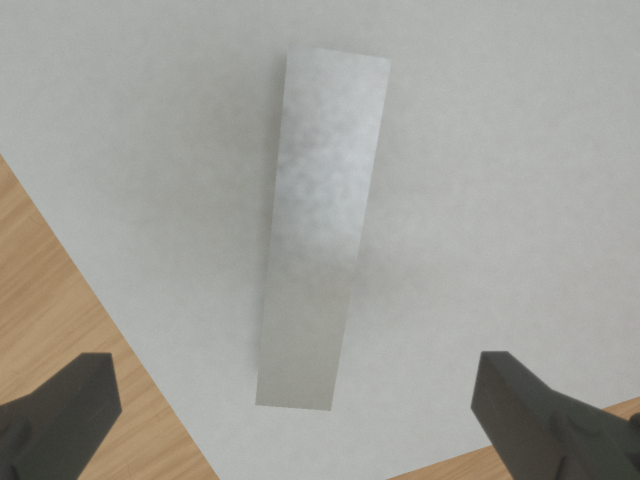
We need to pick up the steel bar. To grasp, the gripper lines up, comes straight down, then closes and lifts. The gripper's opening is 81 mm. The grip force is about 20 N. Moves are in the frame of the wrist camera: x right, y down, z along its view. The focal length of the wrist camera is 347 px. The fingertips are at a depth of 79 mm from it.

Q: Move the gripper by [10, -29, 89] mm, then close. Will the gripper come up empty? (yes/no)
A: no

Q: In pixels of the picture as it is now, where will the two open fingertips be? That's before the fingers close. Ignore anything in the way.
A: [247, 246] and [414, 248]

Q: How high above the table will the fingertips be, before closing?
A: 12 mm

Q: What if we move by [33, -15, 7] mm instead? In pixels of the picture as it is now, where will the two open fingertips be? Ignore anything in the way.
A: [269, 310] and [592, 310]

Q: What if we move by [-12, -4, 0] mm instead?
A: [62, 367] and [423, 365]

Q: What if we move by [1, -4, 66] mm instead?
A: [213, 308] and [408, 308]

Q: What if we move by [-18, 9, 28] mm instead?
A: [111, 374] and [378, 372]

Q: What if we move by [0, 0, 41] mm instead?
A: [187, 333] and [422, 333]

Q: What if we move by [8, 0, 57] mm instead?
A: [223, 322] and [429, 322]
